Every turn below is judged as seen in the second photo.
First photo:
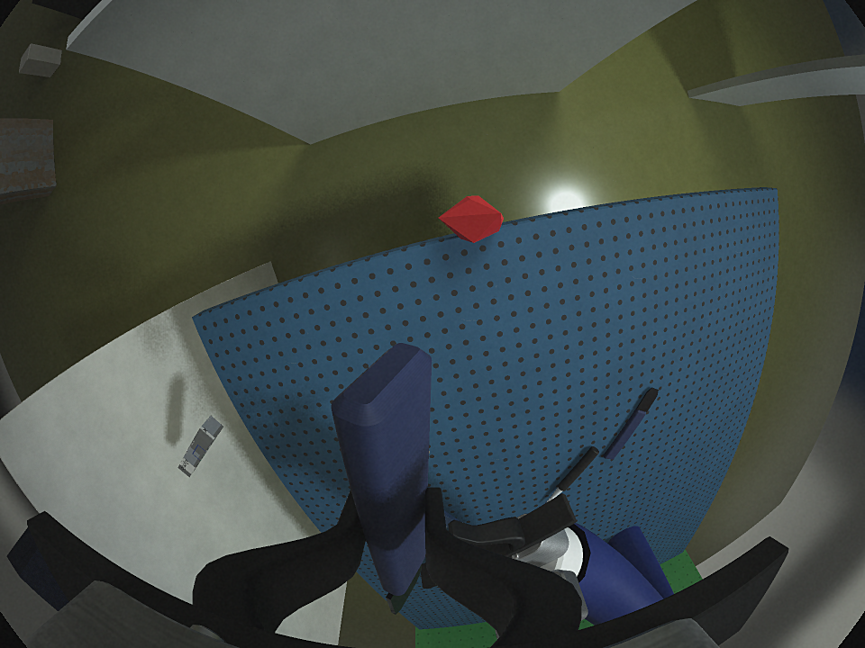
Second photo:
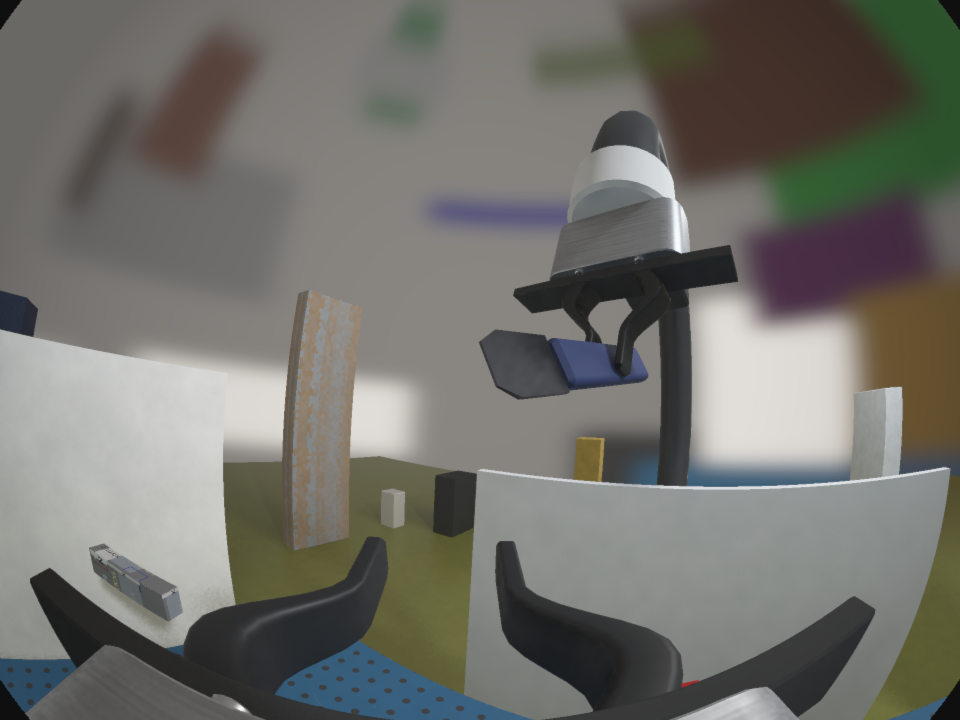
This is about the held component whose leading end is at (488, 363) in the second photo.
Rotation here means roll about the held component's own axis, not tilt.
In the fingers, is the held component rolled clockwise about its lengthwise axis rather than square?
No

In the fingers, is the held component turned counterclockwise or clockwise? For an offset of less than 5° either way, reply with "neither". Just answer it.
Counterclockwise
